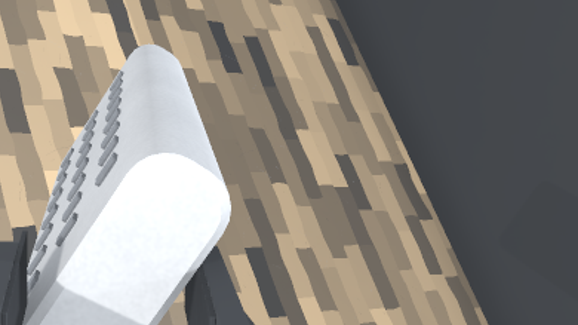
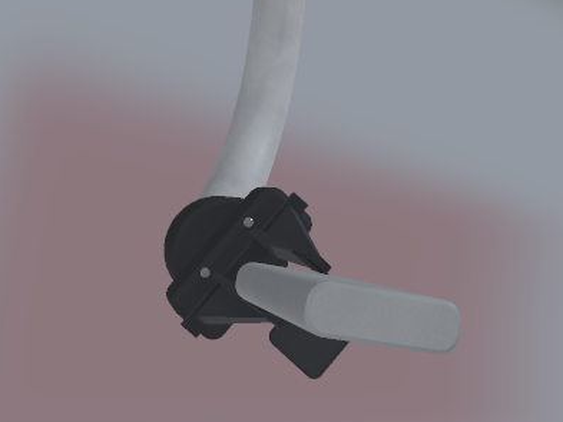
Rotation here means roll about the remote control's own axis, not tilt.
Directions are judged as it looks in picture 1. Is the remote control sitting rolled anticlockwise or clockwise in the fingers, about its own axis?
clockwise
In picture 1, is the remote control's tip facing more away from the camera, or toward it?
away
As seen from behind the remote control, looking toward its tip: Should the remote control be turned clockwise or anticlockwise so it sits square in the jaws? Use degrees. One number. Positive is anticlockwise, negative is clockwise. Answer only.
31
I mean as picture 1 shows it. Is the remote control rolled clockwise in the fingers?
yes
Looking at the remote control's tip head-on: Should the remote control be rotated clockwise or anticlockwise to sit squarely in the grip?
clockwise
